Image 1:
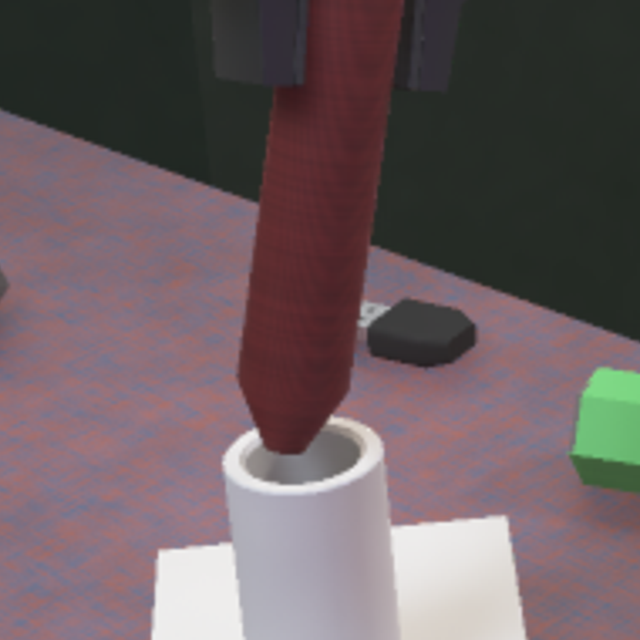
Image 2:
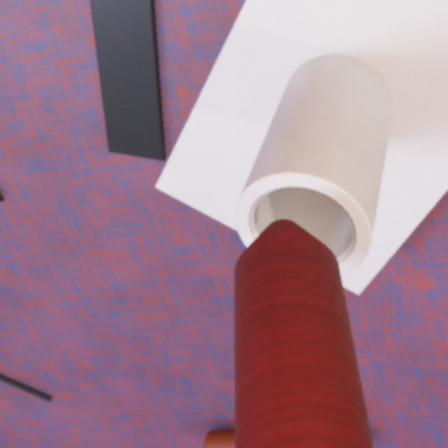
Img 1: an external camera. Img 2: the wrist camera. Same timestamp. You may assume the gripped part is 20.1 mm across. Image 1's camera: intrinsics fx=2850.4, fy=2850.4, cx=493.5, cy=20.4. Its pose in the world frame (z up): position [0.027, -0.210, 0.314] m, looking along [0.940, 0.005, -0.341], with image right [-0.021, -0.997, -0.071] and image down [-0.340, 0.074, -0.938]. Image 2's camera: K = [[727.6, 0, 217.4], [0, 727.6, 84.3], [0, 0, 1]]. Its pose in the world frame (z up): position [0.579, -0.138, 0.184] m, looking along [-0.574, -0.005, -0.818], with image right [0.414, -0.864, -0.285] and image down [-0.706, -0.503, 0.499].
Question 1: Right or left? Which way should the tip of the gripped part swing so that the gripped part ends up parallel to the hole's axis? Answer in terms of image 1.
Right
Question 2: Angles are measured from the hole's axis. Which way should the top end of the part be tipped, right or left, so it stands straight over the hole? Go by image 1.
It should be tipped left.
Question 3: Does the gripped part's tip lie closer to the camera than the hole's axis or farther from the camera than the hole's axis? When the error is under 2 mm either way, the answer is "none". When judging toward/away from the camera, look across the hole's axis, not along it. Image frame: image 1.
none
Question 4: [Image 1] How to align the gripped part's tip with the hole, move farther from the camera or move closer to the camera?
Farther
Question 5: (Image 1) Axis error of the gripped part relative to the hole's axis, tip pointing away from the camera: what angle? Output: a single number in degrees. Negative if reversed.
-9
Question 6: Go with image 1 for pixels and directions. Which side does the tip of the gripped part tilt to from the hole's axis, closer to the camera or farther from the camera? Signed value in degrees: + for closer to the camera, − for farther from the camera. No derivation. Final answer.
9
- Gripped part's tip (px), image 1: (284, 447)
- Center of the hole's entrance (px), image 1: (302, 453)
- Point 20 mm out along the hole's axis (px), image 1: (292, 352)
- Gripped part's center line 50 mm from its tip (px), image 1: (321, 175)
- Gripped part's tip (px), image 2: (282, 233)
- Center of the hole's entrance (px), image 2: (301, 229)
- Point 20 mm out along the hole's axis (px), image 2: (280, 301)
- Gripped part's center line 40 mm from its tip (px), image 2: (298, 398)
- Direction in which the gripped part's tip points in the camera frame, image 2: [0.02, -0.47, 0.88]
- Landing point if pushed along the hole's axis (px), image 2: (285, 226)
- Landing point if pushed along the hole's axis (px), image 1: (285, 458)
